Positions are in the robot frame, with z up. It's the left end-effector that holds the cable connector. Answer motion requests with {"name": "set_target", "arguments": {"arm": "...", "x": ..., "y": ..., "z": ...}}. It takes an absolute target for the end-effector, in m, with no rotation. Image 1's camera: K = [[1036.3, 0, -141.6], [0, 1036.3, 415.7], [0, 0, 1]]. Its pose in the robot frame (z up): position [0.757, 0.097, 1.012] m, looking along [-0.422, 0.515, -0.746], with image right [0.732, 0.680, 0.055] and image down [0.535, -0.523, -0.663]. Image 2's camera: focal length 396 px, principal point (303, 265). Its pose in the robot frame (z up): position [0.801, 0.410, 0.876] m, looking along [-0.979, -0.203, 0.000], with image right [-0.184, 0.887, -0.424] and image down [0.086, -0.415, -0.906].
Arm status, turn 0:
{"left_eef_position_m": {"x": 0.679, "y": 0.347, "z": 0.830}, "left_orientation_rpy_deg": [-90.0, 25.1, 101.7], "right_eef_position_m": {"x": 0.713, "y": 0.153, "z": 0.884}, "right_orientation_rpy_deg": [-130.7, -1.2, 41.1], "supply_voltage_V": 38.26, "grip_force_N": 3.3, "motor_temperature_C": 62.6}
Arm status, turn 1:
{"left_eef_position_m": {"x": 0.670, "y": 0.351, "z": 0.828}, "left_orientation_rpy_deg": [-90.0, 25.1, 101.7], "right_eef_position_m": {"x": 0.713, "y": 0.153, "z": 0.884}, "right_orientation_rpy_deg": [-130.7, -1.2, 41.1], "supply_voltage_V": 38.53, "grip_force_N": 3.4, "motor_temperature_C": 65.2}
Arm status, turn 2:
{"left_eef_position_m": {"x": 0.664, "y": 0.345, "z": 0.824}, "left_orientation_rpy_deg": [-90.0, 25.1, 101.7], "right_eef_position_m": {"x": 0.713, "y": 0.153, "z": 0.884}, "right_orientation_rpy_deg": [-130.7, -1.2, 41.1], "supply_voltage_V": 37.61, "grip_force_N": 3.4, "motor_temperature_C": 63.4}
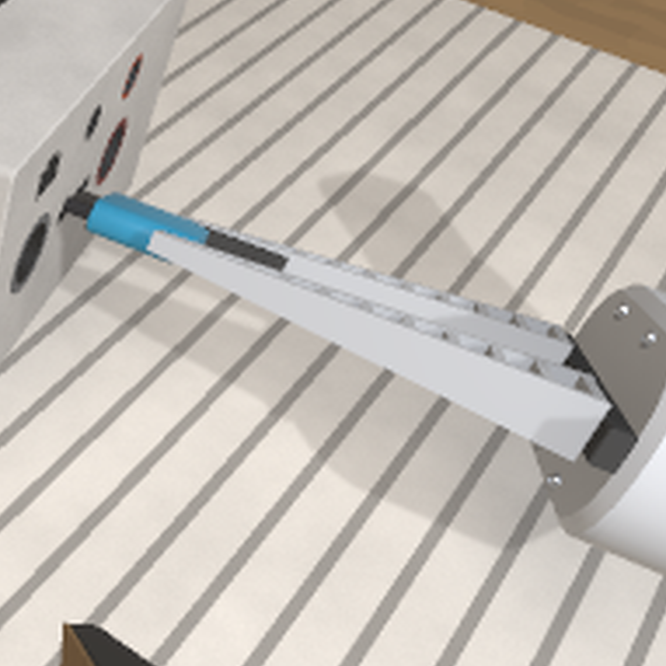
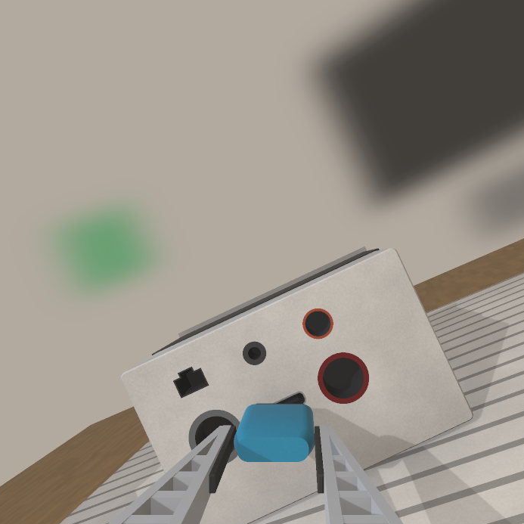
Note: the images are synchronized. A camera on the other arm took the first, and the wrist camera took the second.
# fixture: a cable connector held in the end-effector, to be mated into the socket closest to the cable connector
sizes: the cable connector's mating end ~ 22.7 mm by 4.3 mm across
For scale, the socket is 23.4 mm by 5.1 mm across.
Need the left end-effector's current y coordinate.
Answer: 0.345 m
